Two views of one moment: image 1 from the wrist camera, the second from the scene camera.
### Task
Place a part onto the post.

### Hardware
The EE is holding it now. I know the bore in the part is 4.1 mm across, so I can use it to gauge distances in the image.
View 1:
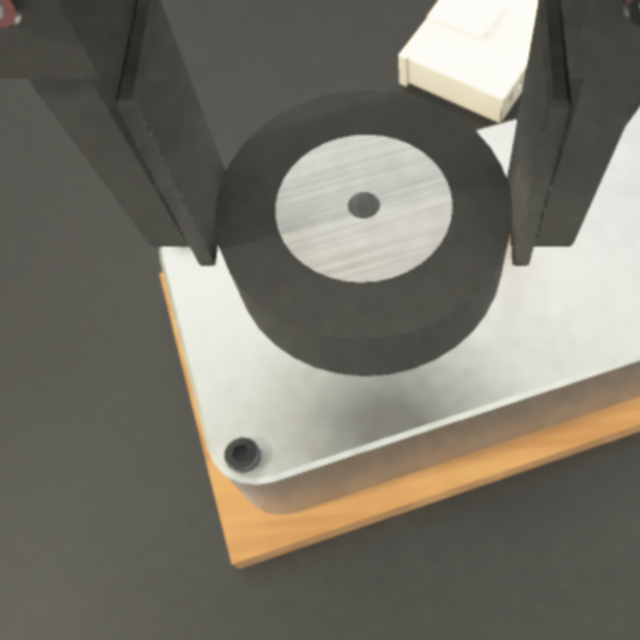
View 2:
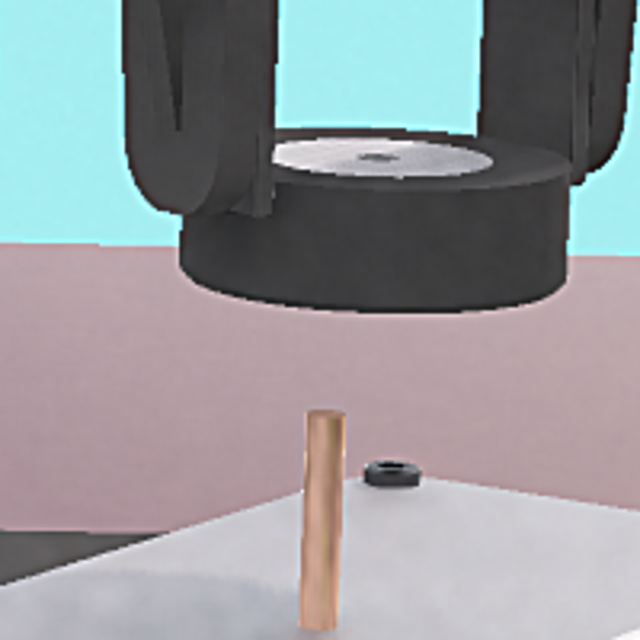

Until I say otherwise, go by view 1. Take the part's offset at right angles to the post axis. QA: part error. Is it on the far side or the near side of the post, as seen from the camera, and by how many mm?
Near side, 24.9 mm
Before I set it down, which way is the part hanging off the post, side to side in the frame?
Left
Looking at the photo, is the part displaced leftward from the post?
Yes
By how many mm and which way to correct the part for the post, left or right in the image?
22.6 mm right
